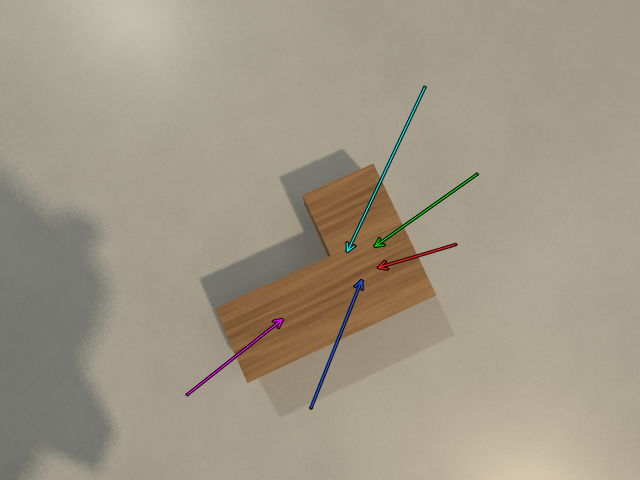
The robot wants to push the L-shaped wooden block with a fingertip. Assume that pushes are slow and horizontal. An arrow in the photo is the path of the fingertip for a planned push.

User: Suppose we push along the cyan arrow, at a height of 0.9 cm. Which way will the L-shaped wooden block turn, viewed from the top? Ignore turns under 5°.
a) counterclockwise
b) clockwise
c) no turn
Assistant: a
